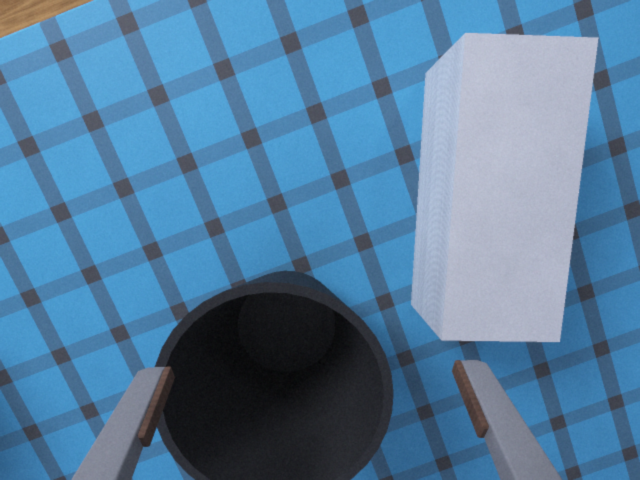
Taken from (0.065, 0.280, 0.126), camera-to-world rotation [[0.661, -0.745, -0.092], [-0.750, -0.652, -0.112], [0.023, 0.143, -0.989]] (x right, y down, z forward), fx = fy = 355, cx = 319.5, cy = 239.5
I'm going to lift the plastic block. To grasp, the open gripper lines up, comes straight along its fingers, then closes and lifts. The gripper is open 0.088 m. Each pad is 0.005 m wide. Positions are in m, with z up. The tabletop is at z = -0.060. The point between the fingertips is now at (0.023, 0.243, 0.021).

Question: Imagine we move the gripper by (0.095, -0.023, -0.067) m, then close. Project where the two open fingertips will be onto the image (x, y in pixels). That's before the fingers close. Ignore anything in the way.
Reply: (386, 189) and (566, 187)

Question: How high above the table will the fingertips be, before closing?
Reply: 0.013 m

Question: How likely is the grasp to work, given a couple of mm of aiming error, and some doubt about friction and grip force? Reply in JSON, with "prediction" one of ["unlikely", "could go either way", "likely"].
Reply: {"prediction": "likely"}
